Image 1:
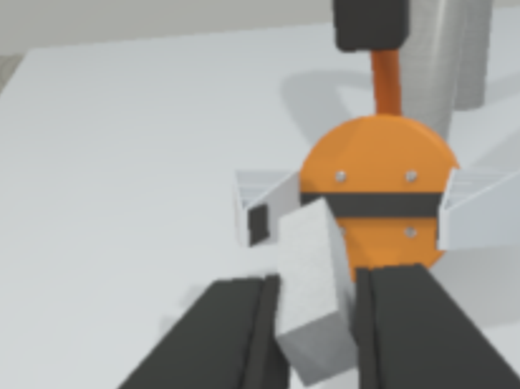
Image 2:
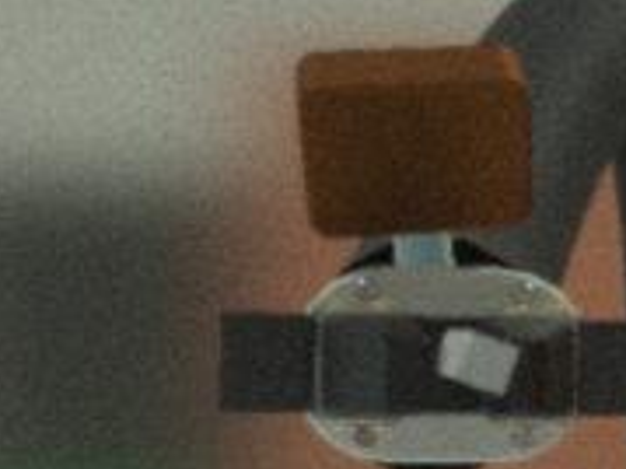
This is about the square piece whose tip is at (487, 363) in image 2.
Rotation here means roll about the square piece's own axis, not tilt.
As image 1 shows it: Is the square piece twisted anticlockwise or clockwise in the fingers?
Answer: Anticlockwise
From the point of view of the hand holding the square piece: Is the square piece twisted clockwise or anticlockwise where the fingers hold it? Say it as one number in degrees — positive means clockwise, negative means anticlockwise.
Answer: -19
